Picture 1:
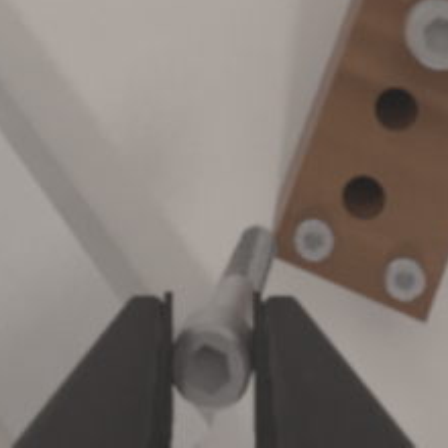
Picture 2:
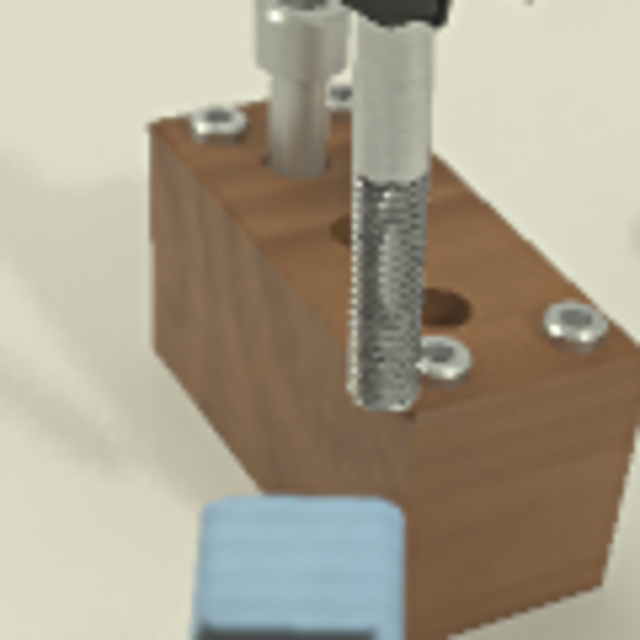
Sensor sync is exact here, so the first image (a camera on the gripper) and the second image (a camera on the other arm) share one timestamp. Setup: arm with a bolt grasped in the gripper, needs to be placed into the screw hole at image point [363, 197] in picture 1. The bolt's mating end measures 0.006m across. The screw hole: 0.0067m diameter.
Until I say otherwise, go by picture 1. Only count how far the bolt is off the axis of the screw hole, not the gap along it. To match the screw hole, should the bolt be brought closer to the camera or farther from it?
Closer
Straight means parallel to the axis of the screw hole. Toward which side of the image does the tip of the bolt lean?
Right
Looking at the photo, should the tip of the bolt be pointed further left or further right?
It should be pointed further left.
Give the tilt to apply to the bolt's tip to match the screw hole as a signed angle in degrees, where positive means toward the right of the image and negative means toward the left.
-4°
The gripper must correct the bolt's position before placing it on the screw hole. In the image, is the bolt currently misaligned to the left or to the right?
To the left
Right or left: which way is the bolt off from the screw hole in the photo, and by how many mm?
Left, 15.7 mm
